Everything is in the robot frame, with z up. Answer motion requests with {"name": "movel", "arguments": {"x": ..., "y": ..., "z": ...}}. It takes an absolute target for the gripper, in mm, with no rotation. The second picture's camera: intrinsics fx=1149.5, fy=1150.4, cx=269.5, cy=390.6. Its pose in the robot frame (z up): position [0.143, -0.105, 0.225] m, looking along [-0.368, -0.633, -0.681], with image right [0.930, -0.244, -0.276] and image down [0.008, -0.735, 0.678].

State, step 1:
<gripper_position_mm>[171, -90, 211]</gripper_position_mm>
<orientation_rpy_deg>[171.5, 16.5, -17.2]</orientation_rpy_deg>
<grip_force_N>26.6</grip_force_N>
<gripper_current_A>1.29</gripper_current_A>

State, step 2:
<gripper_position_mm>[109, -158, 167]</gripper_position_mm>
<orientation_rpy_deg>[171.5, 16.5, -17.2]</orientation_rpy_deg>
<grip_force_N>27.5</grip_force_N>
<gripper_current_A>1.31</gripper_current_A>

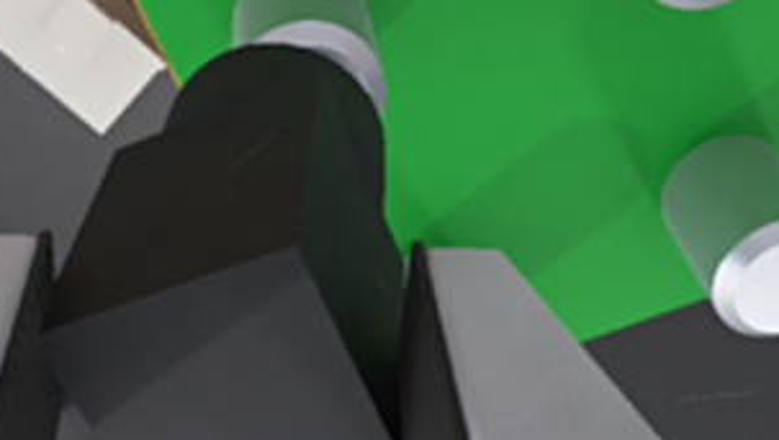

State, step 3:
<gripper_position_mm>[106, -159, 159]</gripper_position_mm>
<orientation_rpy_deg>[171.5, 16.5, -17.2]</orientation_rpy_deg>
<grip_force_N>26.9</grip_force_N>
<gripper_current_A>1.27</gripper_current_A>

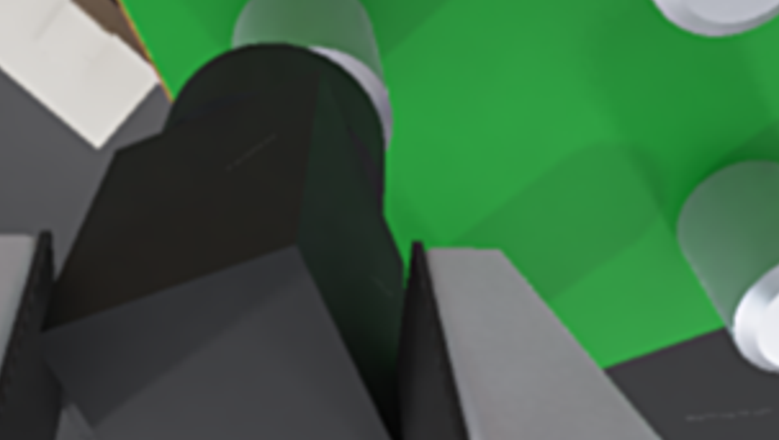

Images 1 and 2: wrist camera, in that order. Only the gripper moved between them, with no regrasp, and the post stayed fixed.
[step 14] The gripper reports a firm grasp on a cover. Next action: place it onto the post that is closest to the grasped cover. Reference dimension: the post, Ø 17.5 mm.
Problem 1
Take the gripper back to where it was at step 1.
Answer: {"name": "movel", "arguments": {"x": 171, "y": -90, "z": 211}}
